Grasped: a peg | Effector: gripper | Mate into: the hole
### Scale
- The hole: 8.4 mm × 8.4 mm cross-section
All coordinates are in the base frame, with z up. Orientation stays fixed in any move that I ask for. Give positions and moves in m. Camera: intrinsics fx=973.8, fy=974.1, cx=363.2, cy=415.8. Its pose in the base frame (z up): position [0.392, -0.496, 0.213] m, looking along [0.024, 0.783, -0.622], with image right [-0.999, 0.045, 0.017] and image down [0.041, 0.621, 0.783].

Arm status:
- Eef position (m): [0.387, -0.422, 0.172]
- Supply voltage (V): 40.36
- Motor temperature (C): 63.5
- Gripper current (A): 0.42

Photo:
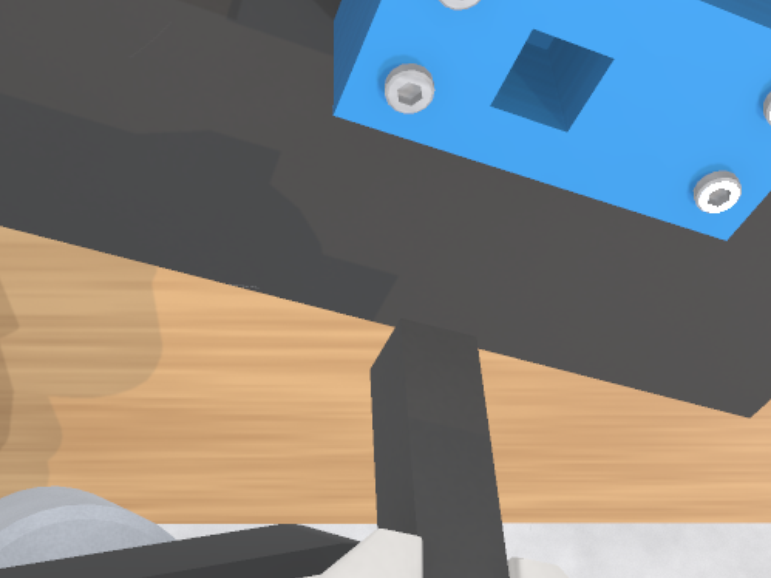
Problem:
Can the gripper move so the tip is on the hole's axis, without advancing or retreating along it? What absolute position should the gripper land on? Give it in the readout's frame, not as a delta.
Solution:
[0.374, -0.443, 0.172]
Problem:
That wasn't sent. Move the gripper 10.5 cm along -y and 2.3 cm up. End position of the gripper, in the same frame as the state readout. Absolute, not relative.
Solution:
[0.387, -0.527, 0.195]
